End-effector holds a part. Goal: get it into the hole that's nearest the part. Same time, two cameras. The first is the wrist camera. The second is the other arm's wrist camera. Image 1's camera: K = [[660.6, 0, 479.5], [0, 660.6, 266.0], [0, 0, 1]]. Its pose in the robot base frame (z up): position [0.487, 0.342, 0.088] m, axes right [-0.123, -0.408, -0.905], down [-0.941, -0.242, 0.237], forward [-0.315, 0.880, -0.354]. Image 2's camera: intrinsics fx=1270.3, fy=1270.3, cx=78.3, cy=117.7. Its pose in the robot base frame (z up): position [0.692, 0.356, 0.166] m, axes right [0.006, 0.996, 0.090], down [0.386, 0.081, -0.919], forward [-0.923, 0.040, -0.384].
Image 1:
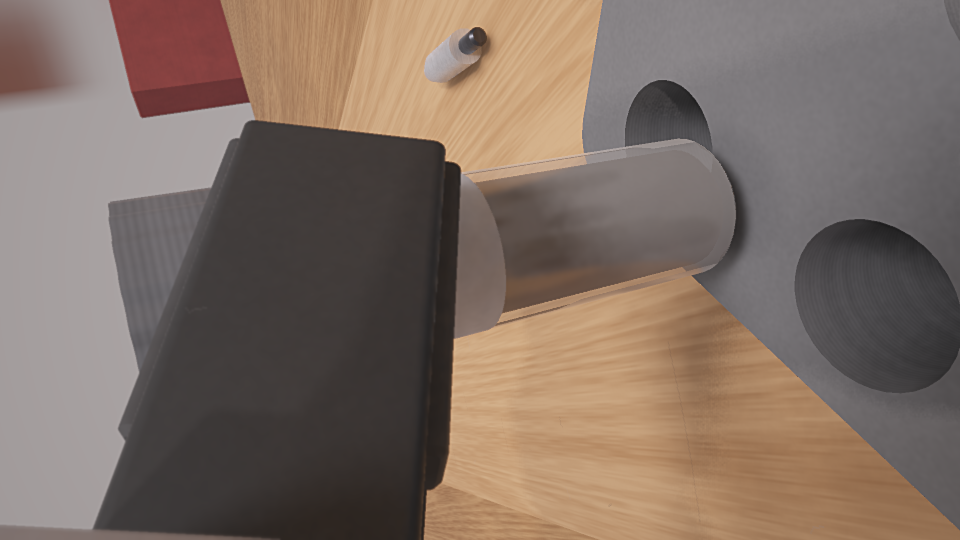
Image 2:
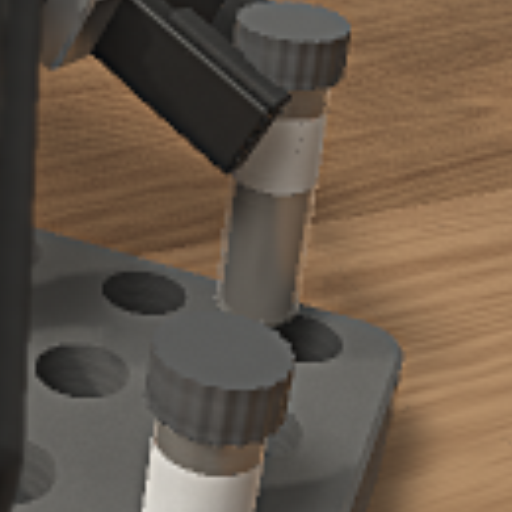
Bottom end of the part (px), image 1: [688, 205]
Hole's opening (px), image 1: [664, 148]
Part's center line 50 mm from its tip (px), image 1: [288, 290]
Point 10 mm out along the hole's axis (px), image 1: [603, 161]
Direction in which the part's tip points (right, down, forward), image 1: [0.89, -0.20, 0.41]
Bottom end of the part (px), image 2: [256, 305]
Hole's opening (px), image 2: [297, 337]
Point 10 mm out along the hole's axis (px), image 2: [305, 295]
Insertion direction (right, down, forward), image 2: [-0.09, 0.92, 0.38]
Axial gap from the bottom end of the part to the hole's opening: 3.2 mm
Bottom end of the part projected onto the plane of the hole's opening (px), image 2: [254, 318]
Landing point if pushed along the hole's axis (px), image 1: [708, 200]
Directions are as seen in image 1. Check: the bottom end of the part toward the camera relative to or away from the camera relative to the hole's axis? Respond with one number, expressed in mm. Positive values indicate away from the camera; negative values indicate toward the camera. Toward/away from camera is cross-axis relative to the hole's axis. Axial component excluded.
-6.3
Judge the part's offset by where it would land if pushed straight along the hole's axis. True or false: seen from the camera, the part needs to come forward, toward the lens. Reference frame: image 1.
False
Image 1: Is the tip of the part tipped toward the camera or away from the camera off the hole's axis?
Away
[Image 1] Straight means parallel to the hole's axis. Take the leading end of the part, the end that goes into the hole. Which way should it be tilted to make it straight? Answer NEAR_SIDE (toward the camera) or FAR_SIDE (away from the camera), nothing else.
NEAR_SIDE
